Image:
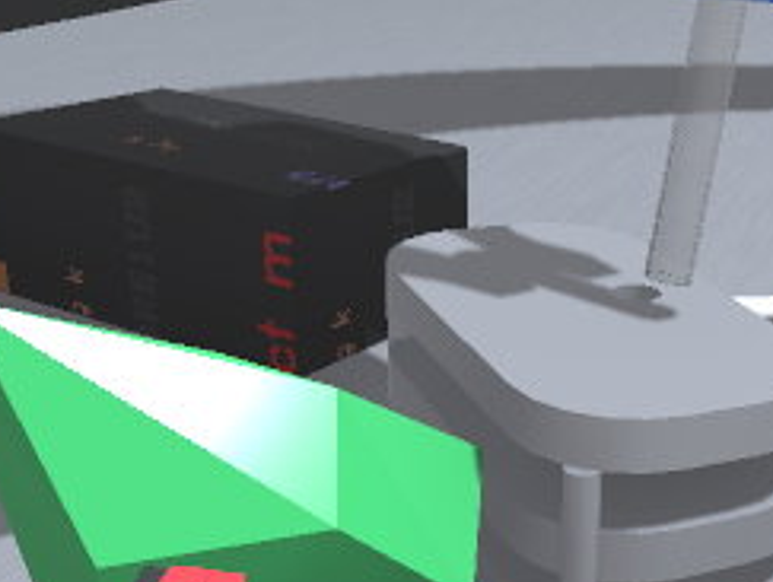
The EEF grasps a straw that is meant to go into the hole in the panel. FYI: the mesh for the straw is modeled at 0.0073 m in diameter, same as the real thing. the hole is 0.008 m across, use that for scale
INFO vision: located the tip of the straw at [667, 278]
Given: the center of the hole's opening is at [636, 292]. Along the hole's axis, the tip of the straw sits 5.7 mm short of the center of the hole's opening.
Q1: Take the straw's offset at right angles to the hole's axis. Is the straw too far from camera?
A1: No
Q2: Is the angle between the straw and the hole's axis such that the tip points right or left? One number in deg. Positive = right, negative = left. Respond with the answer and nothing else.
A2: -7.7
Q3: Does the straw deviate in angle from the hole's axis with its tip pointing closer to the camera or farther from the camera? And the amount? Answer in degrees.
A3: 5.2 degrees closer
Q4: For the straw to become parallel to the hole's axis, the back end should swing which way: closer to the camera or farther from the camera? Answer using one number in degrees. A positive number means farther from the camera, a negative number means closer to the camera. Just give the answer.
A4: -5.2
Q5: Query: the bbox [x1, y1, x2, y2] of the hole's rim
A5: [611, 284, 661, 300]
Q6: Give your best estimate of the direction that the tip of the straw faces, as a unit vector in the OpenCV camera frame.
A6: [-0.19, 0.94, 0.27]
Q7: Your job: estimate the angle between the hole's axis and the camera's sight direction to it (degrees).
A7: 70.8
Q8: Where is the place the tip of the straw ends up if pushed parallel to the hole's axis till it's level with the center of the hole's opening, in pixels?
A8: [665, 313]
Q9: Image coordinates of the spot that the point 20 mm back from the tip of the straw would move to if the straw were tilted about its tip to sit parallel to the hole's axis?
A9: [675, 149]
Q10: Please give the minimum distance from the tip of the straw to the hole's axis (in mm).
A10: 10.3
